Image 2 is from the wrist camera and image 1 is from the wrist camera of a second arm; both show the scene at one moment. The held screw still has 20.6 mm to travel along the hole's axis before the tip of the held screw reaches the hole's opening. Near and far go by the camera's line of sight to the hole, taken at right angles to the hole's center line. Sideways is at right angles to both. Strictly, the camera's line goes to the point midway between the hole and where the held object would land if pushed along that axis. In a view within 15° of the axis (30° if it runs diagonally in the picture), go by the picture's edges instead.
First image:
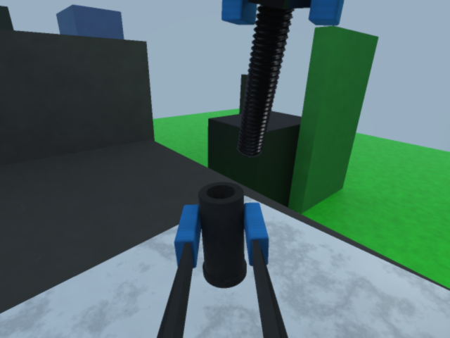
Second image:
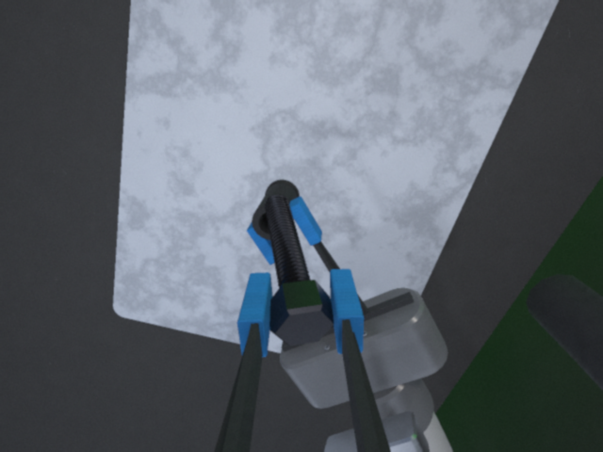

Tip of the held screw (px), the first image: (249, 149)
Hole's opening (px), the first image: (220, 191)
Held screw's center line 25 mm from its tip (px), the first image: (255, 114)
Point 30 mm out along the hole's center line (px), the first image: (218, 143)
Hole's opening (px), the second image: (270, 223)
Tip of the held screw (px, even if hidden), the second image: (276, 204)
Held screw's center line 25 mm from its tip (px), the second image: (282, 228)
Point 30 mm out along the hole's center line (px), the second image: (262, 241)
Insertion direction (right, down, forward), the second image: [0.09, -0.40, 0.91]
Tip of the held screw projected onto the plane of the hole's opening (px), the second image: (281, 193)
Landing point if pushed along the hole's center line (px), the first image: (249, 179)
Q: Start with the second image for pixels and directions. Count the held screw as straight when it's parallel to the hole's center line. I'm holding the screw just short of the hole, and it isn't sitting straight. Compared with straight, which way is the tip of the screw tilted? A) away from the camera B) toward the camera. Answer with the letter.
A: B
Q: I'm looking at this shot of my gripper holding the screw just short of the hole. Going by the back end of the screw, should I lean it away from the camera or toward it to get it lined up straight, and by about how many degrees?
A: Toward the camera, 7°
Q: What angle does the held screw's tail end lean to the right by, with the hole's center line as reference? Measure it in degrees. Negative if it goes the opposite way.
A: 20
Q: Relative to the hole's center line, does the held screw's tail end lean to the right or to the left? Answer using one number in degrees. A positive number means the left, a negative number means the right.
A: -20
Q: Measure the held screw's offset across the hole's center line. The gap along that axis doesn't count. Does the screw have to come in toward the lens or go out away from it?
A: out
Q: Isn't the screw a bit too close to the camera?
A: Yes
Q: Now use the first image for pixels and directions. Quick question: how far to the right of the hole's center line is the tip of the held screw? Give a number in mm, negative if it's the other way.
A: 18
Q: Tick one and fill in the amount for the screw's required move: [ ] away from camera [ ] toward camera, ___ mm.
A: Toward camera, 16 mm
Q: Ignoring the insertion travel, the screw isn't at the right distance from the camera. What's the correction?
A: Bring it closer to the camera.
